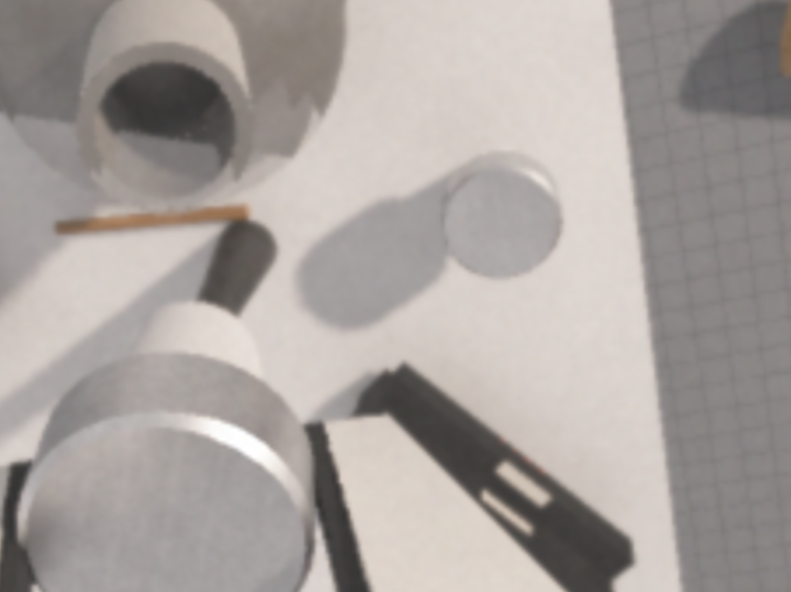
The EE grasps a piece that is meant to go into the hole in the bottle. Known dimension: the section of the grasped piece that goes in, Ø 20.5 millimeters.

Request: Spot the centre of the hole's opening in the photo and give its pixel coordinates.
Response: (165, 131)

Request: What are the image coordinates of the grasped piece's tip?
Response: (192, 361)

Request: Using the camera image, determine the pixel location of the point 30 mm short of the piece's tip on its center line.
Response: (171, 505)

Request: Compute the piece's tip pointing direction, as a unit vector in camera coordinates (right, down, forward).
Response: [0.02, -0.51, 0.86]

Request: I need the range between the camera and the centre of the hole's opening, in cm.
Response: 18.8 cm

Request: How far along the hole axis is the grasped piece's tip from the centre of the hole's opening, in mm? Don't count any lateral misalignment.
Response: 49.7 mm

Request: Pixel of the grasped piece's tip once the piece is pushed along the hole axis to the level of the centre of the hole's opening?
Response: (185, 206)

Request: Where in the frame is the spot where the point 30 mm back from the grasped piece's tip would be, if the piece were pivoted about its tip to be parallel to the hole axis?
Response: (198, 506)

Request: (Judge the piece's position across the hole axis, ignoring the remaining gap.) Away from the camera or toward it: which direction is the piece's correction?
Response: Toward the camera.

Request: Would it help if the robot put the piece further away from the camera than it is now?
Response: No
